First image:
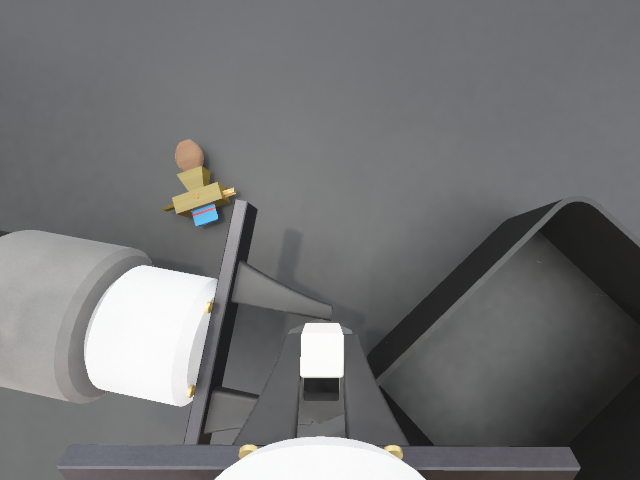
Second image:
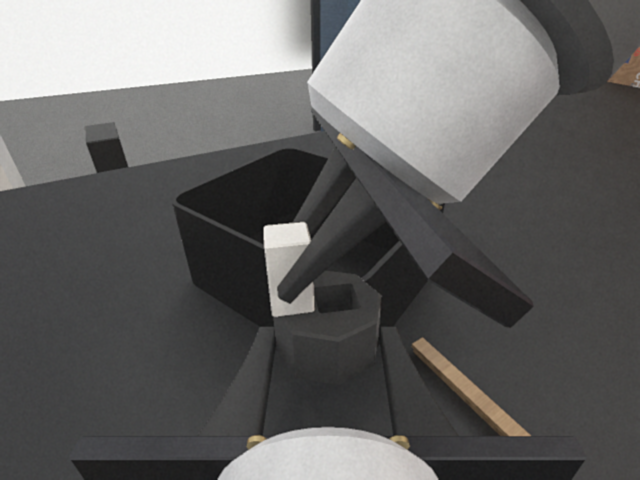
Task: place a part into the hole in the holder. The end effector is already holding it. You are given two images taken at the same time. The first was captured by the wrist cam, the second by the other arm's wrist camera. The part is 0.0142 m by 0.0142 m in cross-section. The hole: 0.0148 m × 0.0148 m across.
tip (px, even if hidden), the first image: x=322, y=340
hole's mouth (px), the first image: x=321, y=381
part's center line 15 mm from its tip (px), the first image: x=322, y=348
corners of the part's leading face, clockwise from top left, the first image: x=306, y=324, x=338, y=324, x=338, y=357, x=305, y=357
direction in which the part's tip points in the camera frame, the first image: [-0.01, 0.12, 0.99]
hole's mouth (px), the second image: x=336, y=297
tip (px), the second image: x=292, y=302
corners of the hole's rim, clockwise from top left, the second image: x=312, y=287, x=351, y=283, x=361, y=308, x=318, y=313
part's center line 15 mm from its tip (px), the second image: x=289, y=266
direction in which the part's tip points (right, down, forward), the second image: [0.02, 0.88, 0.47]
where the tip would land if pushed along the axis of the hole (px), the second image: x=292, y=302
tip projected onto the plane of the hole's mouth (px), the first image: x=322, y=340

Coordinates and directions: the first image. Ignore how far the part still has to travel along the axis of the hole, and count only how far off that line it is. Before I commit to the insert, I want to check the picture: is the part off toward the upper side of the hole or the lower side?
It's off toward the upper side in the picture.

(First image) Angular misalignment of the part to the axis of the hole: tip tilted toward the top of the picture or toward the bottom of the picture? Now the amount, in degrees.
0°

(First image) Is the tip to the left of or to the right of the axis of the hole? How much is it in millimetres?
0.3 mm right

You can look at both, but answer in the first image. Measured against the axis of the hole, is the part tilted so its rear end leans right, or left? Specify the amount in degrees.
0°

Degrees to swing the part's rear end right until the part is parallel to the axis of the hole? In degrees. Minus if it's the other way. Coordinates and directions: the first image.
0
